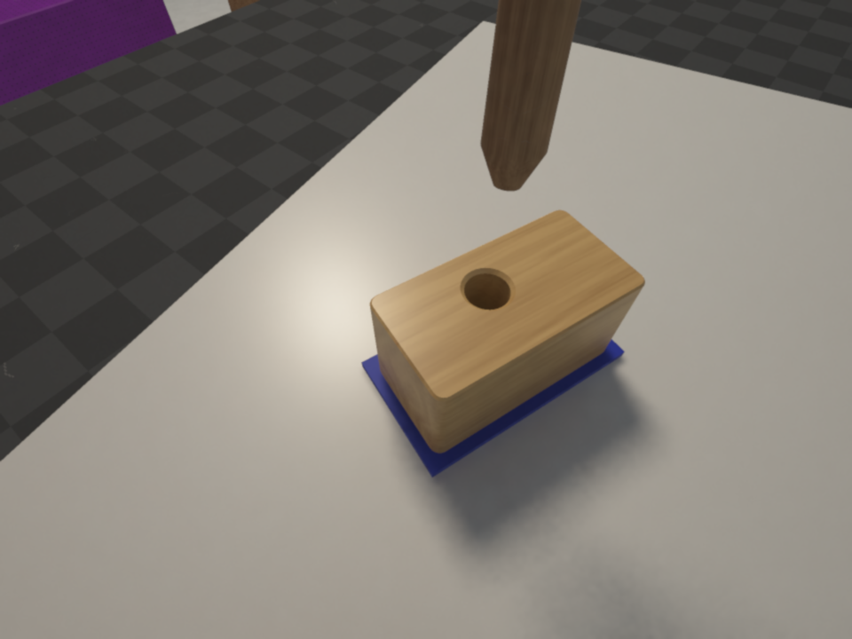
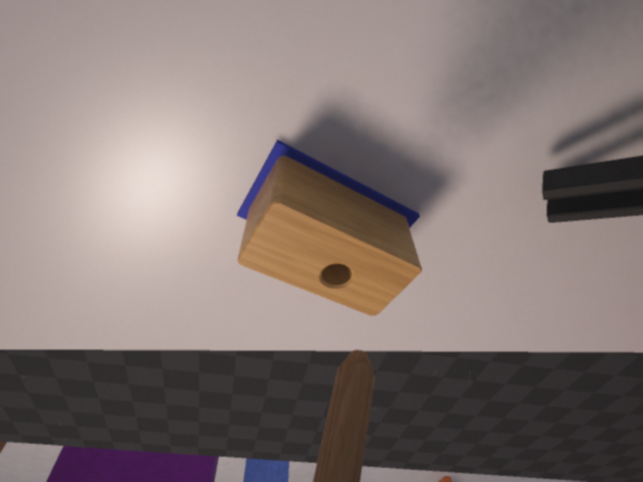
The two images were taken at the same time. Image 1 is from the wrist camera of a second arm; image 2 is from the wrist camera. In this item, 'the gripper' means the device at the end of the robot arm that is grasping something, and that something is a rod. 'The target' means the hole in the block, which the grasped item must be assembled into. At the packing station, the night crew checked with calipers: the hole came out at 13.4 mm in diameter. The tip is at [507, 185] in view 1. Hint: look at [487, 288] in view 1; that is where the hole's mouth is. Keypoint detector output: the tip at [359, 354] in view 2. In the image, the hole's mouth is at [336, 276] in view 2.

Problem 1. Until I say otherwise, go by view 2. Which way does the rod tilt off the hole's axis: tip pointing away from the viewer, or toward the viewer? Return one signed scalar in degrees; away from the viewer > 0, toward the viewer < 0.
-3
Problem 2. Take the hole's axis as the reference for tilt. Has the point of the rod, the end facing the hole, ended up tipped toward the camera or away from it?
Toward the camera
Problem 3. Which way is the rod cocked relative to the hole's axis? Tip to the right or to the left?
right
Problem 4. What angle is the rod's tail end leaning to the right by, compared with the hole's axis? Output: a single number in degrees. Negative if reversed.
-14
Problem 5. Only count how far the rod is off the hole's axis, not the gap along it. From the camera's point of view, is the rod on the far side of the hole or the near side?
The near side
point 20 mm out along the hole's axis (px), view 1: [497, 237]
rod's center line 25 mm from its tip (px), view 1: [531, 43]
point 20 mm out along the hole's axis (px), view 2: [338, 311]
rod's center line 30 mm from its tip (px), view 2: [343, 442]
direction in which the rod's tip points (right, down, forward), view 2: [0.23, -0.67, 0.71]
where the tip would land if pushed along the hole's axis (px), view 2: [351, 273]
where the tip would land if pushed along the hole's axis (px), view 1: [485, 306]
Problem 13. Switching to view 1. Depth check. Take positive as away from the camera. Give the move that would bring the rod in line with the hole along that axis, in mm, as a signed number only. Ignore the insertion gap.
+6.5
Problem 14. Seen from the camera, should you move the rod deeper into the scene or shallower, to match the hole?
Deeper
